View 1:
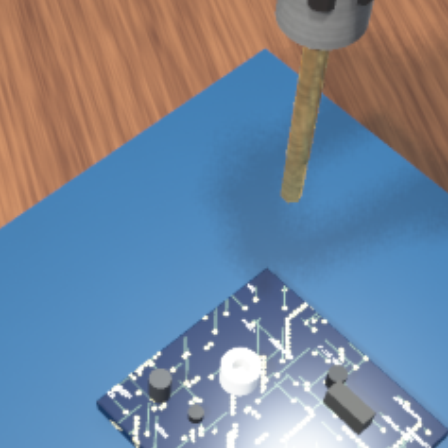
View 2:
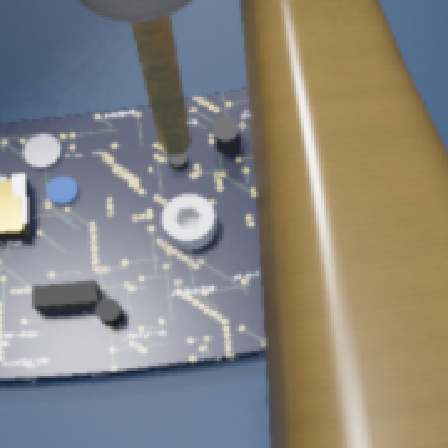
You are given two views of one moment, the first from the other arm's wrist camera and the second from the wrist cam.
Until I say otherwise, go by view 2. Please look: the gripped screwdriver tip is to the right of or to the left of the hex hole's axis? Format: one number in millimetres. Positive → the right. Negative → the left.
1.0

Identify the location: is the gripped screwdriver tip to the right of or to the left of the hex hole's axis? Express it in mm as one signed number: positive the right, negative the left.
1.0

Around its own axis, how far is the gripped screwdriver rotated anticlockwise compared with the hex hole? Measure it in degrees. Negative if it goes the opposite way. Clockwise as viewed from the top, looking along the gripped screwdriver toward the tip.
-5

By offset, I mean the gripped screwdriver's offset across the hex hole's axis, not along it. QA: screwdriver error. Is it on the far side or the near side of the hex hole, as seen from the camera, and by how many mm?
Near side, 8.0 mm

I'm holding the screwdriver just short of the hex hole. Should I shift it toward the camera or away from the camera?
I should shift it away from the camera.
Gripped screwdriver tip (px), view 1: (291, 195)
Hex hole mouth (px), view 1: (241, 365)
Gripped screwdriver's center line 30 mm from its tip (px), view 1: (313, 66)
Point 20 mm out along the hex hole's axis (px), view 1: (250, 316)
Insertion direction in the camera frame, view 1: [-0.04, 0.47, 0.88]
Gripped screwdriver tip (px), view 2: (175, 143)
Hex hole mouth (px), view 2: (187, 217)
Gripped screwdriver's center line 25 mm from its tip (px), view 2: (155, 43)
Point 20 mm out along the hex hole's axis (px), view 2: (176, 175)
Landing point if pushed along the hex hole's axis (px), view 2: (205, 257)
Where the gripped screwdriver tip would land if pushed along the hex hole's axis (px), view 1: (261, 338)

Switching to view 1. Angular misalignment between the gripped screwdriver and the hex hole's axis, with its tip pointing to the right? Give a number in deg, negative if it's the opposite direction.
1
